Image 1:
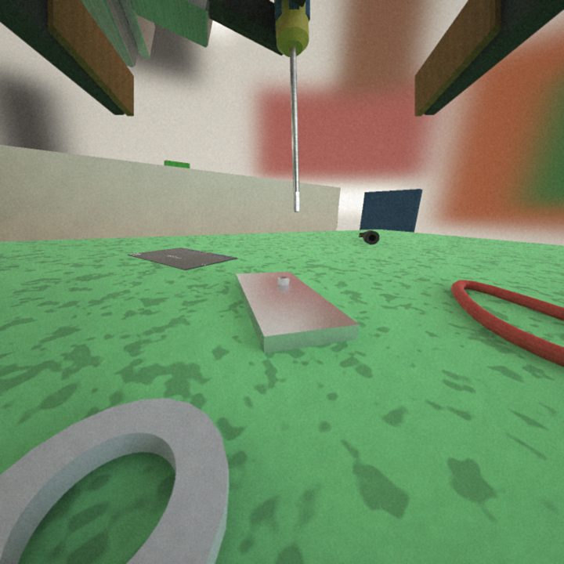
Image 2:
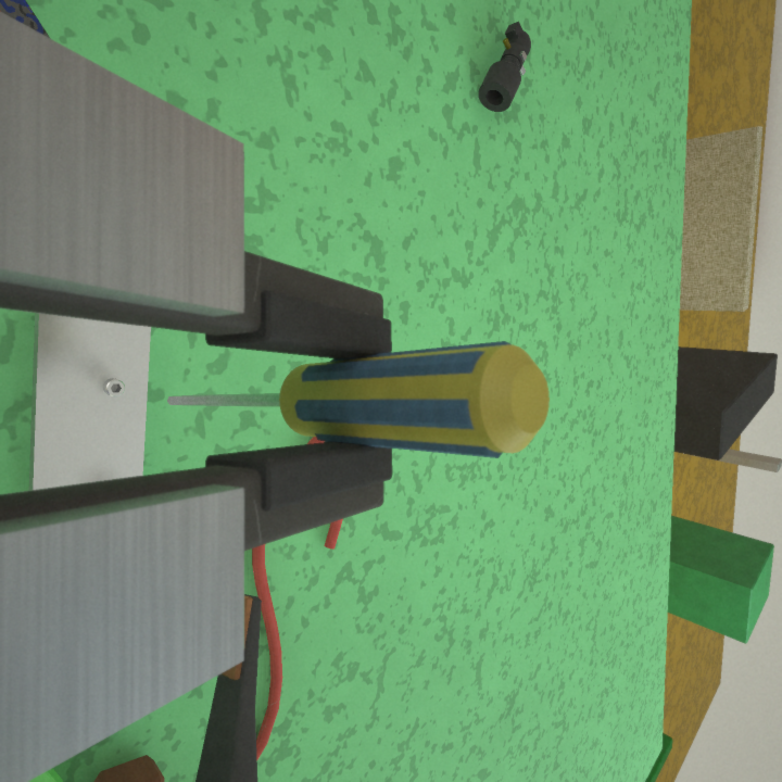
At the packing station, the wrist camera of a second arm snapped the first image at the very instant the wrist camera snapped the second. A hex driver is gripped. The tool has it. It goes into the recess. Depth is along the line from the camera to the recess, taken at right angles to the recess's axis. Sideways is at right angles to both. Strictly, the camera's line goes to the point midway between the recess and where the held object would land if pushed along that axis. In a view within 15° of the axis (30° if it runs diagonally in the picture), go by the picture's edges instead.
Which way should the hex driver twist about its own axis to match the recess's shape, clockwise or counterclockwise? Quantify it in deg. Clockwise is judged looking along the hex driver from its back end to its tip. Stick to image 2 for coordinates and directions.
Can't tell exactly from this view: probably between 31.0° clockwise and 2.0° clockwise. I'd look again from closer, or from another side.

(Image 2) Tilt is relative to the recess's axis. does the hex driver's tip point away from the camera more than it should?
yes

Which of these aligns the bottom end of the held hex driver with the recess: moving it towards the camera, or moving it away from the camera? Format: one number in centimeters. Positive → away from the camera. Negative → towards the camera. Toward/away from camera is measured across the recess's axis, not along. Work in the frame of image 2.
-0.53

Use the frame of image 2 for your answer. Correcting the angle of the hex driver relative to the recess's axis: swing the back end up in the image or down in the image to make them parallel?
down

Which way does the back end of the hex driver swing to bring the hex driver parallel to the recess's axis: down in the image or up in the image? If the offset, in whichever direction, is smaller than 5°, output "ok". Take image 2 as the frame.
down
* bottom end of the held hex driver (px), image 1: (296, 211)
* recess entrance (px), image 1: (283, 277)
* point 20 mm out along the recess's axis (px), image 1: (285, 242)
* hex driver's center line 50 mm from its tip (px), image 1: (294, 110)
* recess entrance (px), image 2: (116, 388)
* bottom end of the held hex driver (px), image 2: (171, 400)
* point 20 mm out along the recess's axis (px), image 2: (135, 395)
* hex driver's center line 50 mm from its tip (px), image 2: (244, 400)
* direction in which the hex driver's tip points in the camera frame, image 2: [-0.68, 0.01, 0.73]
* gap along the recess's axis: 3.62 cm
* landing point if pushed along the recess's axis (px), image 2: (133, 386)
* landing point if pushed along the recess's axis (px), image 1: (293, 276)

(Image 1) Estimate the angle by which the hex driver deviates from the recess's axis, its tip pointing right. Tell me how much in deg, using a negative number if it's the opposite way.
+4.4

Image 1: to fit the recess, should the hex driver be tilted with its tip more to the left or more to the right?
left
